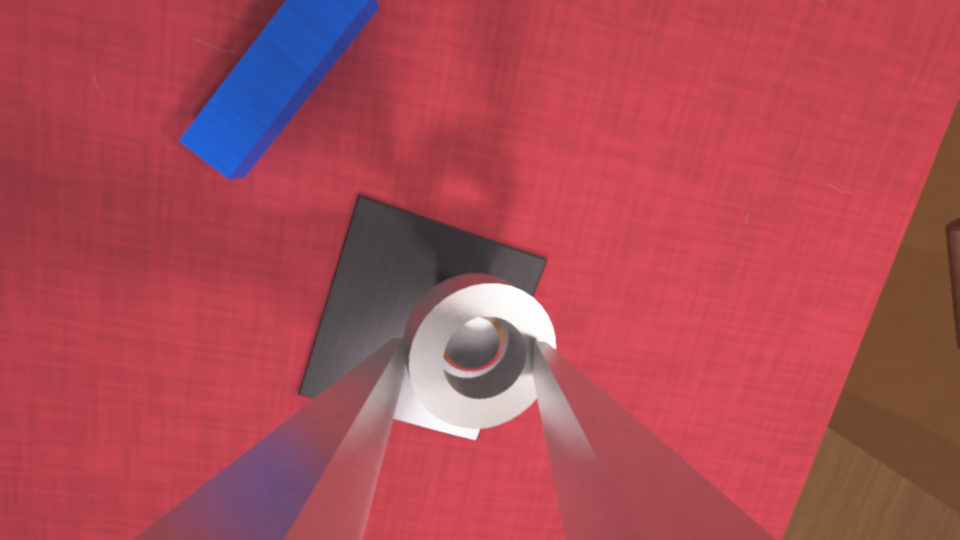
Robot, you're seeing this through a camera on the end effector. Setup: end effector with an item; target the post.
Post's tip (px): (472, 343)
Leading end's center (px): (471, 340)
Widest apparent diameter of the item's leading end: 138 px
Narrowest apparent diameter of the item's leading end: 124 px
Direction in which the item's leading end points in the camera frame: [-0.28, -0.19, 0.94]
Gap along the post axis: 6 mm
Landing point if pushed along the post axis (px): (470, 333)
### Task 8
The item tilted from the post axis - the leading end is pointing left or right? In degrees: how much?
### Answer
Left, 11°
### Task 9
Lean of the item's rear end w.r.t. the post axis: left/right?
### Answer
Right
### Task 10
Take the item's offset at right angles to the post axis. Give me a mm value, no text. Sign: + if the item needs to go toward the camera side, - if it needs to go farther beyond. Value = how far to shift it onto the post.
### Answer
-3
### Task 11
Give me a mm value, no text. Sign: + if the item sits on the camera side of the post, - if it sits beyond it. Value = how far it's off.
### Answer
3
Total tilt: 11°
